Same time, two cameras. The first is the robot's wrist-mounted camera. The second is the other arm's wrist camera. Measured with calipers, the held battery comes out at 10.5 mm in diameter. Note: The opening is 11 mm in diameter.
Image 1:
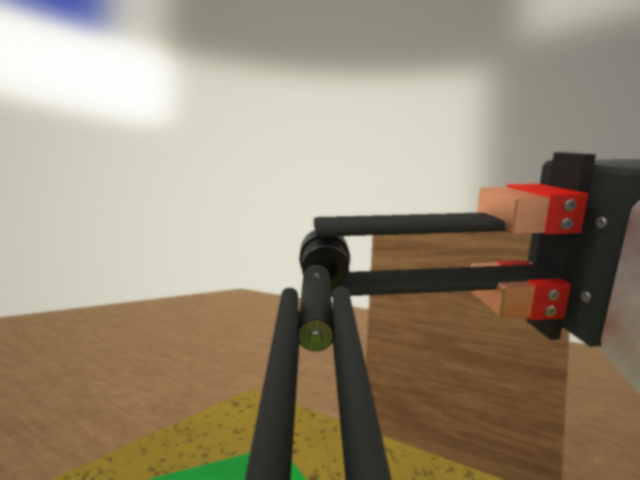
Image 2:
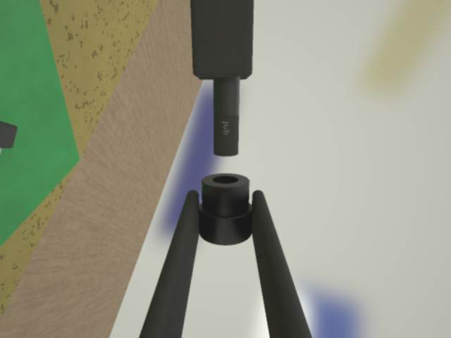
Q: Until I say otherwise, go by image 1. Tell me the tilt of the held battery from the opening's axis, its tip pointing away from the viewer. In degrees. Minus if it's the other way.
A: 0.4
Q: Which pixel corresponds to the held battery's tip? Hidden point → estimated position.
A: [316, 277]
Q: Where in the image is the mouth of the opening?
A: [325, 268]
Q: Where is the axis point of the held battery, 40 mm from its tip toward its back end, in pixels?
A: [315, 328]
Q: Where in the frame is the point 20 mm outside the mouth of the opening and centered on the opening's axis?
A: [327, 287]
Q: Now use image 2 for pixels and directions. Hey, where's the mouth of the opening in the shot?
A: [225, 179]
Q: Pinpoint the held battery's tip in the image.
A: [226, 154]
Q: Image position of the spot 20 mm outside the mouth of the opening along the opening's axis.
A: [225, 131]
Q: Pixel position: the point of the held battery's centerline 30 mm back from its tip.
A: [226, 79]
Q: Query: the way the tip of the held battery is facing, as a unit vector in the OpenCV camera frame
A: [-0.01, 0.97, 0.25]
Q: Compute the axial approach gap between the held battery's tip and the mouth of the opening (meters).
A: 0.0099 m
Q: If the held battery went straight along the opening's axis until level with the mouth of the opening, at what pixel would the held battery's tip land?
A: [226, 176]
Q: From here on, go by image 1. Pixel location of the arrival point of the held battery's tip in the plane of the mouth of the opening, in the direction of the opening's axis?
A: [316, 268]
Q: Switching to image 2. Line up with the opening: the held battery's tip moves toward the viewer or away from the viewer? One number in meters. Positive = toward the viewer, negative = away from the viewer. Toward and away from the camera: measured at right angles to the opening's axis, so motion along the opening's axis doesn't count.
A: 0.0039
